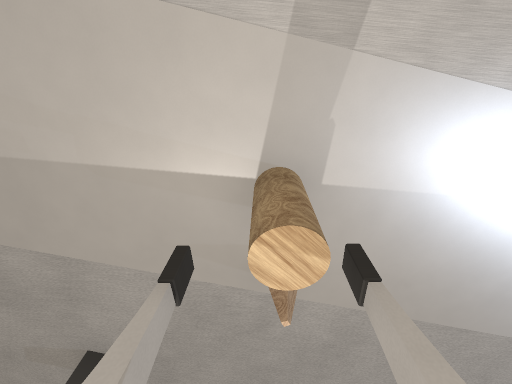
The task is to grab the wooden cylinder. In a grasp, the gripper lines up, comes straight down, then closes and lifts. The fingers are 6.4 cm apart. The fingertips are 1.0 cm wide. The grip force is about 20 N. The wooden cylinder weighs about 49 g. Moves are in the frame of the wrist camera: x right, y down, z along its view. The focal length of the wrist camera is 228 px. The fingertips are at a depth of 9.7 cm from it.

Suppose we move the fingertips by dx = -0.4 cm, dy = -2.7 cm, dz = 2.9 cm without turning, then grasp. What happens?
It slips out as the fingers close.

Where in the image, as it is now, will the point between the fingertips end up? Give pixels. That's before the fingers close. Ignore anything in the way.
(257, 192)
